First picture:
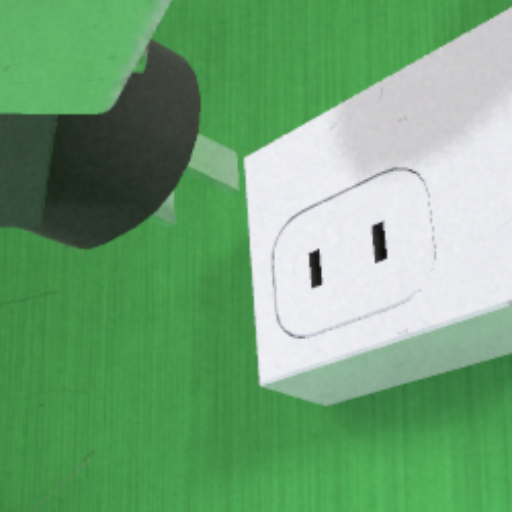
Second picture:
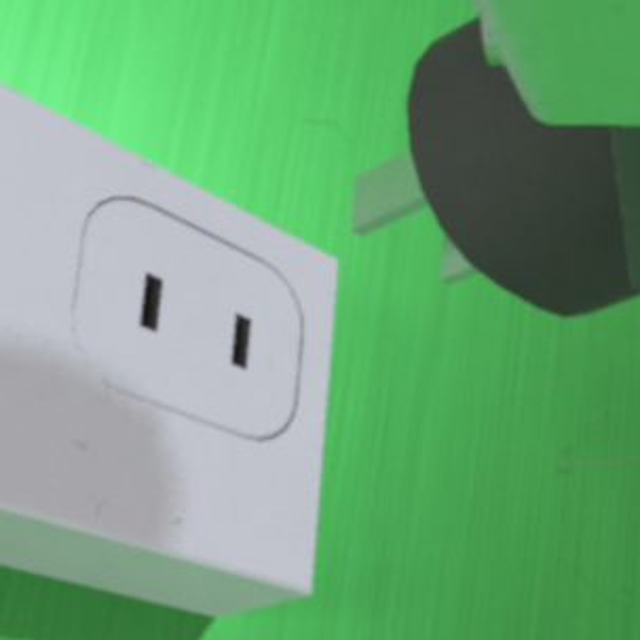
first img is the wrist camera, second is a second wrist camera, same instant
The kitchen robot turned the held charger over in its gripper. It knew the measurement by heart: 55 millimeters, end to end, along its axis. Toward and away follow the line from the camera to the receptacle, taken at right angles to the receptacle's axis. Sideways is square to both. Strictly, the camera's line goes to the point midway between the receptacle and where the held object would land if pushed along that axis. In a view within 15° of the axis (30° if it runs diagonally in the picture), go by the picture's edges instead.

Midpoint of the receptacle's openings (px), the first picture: (346, 255)
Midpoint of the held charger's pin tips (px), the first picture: (203, 192)
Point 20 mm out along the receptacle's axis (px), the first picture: (274, 222)
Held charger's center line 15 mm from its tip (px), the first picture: (133, 160)
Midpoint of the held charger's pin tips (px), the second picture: (402, 233)
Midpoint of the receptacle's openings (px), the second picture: (197, 322)
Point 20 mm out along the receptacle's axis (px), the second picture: (300, 276)
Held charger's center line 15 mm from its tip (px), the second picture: (501, 189)
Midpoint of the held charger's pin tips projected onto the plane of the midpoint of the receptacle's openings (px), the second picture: (200, 323)
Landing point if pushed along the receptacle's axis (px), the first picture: (344, 256)
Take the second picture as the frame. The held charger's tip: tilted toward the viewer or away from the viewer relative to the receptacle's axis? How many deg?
0°
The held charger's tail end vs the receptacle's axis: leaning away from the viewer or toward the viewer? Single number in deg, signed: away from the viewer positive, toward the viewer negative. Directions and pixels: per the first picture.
0
